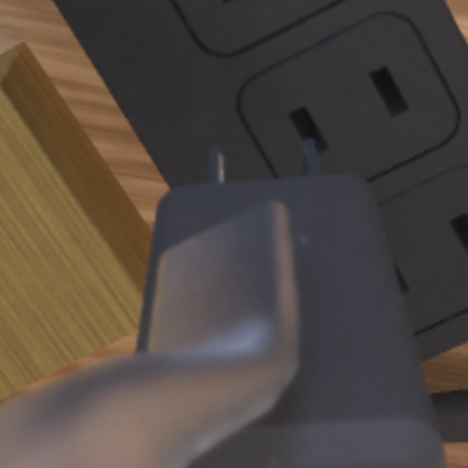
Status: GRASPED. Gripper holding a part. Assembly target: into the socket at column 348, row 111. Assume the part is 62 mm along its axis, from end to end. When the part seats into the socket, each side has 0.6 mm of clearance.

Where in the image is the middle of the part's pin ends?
(263, 162)

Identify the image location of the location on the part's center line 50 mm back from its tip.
(279, 421)

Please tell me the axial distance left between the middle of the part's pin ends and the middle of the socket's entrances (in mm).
6 mm

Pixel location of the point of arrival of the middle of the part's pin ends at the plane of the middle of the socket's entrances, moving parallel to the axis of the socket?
(262, 144)

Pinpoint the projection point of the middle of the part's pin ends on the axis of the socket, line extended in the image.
(353, 128)

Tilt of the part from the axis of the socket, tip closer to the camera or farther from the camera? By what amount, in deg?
0°

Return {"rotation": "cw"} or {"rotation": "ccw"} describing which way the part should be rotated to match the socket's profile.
{"rotation": "ccw"}

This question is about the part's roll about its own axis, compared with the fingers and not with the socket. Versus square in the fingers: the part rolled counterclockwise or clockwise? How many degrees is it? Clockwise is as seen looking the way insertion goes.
clockwise, 24°

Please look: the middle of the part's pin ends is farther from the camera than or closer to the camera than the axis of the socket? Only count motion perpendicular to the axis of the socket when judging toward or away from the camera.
farther
